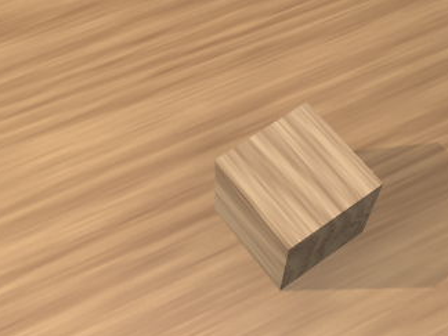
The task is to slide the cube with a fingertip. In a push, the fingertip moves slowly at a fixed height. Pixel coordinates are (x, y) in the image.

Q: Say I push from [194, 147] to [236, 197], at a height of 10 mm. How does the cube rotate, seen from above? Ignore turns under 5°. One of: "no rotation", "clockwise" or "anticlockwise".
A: anticlockwise
